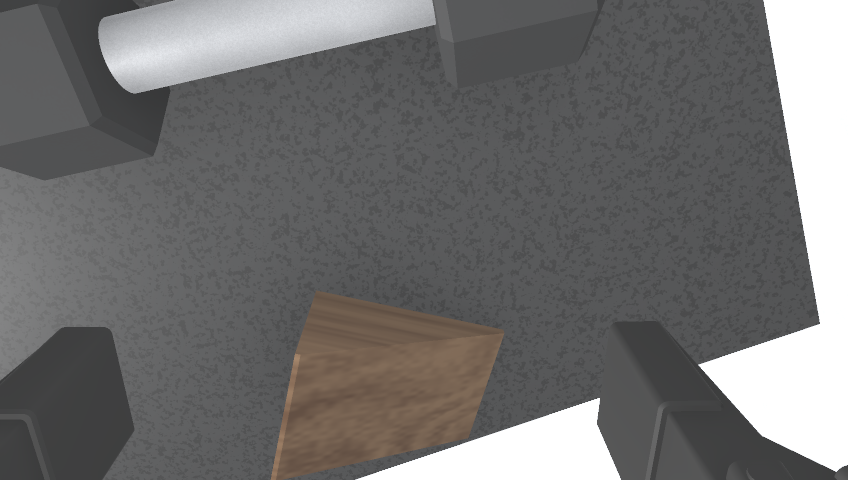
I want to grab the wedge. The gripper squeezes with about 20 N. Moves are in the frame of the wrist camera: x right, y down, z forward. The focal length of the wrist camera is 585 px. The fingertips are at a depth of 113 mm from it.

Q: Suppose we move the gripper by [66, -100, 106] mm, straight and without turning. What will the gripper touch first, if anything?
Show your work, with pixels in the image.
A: Path of the gripper's tip: [364, 378] to [570, 45]
Height above the table: 131 mm to -4 mm
After 142 mm, a finger hits the dumbbell at [401, 32].
Answer: The dumbbell
